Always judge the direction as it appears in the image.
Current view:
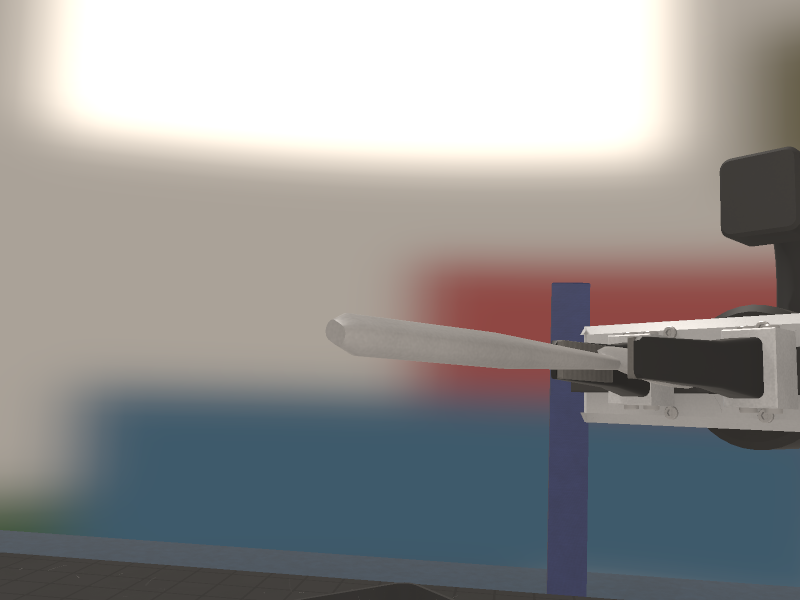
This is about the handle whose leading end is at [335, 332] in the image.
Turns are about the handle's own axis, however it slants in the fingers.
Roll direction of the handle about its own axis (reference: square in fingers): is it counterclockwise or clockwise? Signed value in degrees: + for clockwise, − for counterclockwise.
+26

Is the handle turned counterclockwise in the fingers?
No
